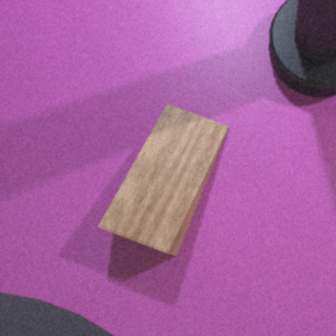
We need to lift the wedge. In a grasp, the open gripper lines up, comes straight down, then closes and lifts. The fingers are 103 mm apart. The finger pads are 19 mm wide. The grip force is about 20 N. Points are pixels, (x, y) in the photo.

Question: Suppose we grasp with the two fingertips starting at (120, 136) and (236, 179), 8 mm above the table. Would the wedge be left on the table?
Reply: No.
